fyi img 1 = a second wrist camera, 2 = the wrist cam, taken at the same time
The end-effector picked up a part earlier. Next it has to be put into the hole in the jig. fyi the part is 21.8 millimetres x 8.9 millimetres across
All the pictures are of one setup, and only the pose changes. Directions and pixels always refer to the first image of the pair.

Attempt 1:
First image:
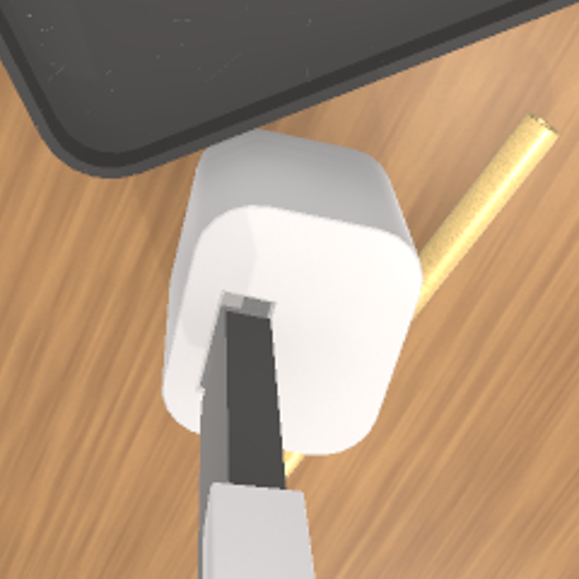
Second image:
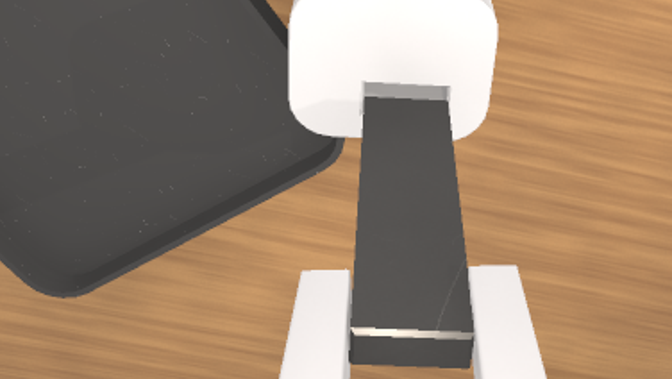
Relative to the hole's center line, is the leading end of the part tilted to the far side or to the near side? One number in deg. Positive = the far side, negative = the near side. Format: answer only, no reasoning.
0

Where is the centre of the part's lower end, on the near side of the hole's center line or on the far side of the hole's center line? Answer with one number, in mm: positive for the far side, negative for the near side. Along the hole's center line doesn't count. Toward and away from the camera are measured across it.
0.0

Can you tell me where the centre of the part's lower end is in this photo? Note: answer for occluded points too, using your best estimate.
(235, 360)

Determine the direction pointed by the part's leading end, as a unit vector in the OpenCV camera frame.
[-0.01, -0.45, 0.89]

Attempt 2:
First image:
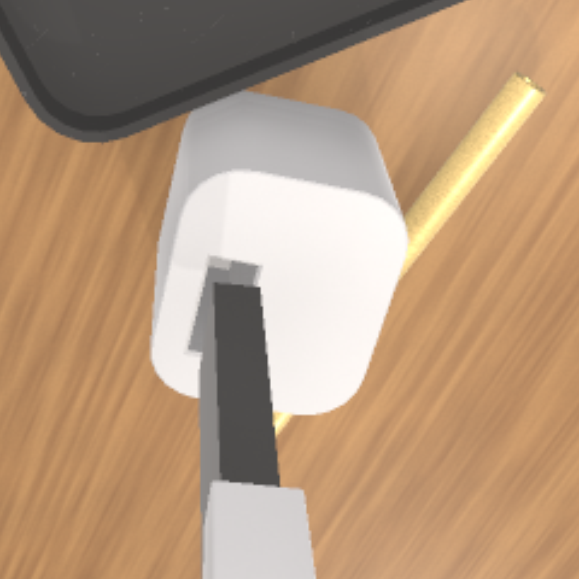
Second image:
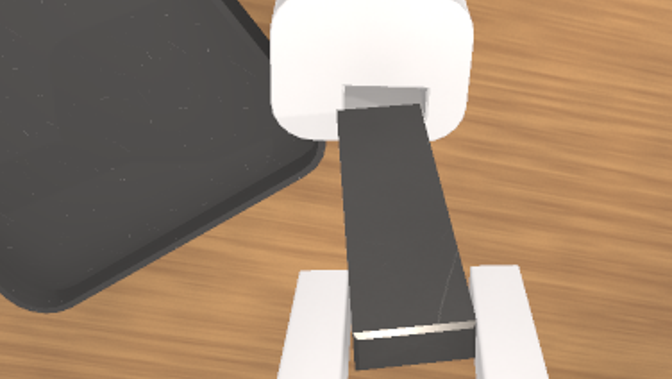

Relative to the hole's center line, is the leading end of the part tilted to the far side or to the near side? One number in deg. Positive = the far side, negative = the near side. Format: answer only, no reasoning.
-3

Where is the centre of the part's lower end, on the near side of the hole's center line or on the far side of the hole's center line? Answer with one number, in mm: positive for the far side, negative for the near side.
-1.9

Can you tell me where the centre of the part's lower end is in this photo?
(228, 328)

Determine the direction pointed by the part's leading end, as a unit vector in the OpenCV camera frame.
[-0.03, -0.54, 0.84]

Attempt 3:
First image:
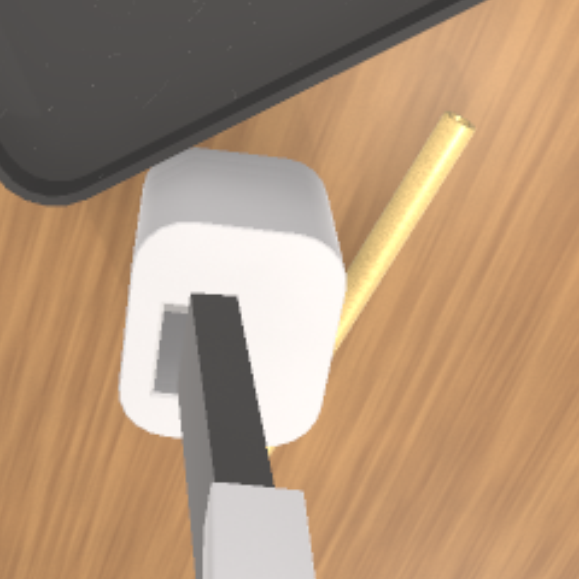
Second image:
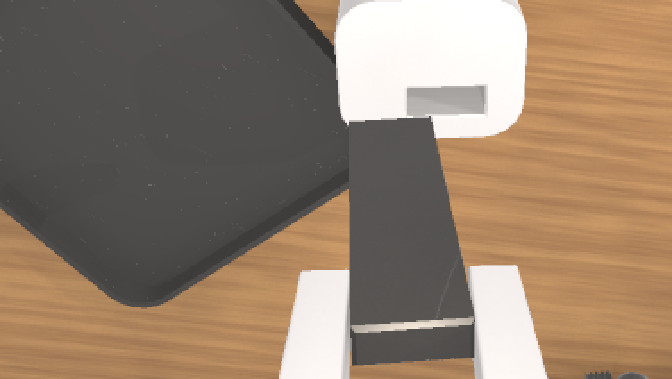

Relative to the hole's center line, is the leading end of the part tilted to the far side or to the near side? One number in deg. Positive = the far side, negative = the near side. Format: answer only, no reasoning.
-4

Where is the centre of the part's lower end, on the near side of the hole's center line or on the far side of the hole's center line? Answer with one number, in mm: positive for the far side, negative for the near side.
-15.7

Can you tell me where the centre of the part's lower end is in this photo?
(206, 339)

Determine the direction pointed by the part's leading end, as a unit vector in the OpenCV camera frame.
[-0.10, -0.51, 0.86]

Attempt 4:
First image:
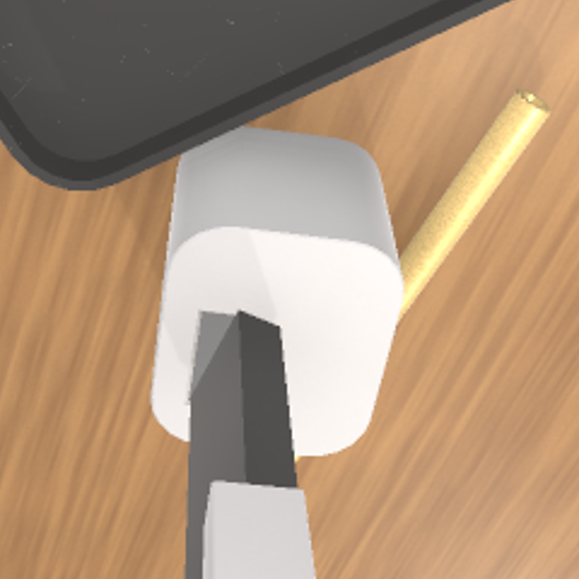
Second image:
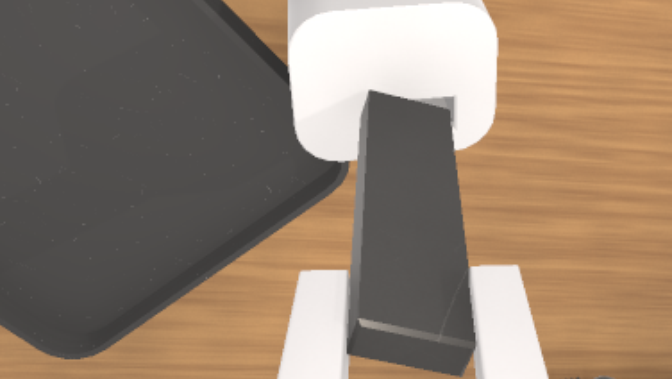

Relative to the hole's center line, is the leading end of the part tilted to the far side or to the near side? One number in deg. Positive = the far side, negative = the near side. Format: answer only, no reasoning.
6

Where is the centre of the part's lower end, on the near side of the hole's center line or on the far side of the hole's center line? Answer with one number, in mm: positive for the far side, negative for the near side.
-1.8

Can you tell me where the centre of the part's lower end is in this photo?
(234, 359)

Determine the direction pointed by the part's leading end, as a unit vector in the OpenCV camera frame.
[-0.01, -0.45, 0.89]
